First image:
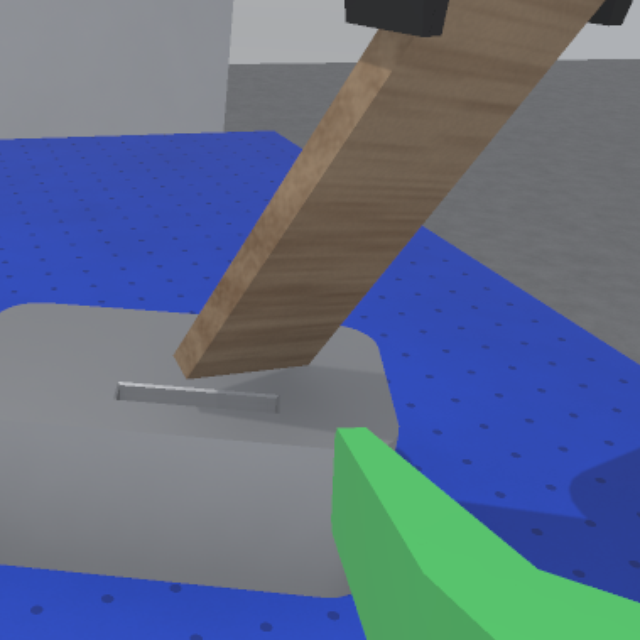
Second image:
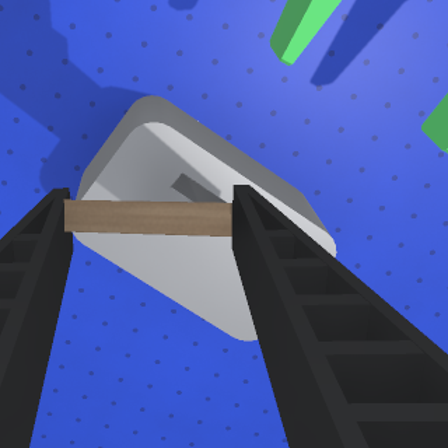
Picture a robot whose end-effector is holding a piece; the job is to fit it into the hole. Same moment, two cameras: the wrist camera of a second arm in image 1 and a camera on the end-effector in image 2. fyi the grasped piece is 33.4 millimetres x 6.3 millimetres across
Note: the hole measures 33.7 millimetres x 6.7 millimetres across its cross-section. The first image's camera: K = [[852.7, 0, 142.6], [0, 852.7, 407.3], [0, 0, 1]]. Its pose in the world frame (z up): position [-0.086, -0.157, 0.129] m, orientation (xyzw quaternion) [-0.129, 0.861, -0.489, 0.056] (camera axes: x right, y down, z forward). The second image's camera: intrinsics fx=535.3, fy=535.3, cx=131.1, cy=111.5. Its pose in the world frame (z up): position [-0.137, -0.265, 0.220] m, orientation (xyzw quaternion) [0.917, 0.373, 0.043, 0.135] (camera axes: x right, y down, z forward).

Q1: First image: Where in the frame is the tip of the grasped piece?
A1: (243, 361)

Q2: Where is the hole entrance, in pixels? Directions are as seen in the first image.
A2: (196, 397)

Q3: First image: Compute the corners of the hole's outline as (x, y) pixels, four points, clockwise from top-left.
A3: (120, 383), (276, 396), (277, 412), (115, 398)

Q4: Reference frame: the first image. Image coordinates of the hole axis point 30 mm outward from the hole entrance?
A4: (206, 263)

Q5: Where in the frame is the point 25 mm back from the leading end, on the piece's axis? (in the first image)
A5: (303, 277)

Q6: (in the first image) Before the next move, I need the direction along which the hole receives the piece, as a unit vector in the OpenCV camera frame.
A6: [-0.03, 0.86, 0.52]

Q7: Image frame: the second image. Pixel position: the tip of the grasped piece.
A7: (187, 210)

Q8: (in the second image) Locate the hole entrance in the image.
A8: (213, 205)

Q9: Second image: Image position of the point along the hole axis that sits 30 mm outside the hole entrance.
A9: (225, 247)

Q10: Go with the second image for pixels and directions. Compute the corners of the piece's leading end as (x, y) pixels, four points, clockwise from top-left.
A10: (141, 201), (234, 202), (234, 221), (141, 218)

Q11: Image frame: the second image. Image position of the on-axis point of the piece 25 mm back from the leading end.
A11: (179, 212)

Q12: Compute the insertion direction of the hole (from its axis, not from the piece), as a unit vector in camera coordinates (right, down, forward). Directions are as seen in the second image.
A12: [0.02, -0.28, 0.96]

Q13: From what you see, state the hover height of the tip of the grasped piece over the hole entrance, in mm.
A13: 7

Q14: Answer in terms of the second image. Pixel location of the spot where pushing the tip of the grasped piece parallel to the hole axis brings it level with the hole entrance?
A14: (185, 202)

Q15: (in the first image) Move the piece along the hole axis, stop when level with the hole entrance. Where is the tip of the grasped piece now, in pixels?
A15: (240, 388)

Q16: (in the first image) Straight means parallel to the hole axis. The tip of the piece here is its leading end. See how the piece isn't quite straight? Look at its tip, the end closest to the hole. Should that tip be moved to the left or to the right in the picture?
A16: Right

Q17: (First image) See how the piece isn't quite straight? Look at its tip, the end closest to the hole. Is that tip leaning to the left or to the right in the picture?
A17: Left

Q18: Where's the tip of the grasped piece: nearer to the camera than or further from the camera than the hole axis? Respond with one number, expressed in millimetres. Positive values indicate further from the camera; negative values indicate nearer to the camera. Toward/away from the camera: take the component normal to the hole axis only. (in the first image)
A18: 5

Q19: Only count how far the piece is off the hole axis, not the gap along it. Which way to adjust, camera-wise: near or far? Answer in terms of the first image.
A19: Near.

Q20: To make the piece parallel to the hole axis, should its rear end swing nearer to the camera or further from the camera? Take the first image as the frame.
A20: further

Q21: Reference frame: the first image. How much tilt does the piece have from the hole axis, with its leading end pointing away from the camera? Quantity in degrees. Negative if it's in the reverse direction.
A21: 15.9

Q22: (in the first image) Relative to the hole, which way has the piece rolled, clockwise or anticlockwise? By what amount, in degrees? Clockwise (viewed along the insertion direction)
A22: 36.5 degrees anticlockwise

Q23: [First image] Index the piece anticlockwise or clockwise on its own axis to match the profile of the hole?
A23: clockwise
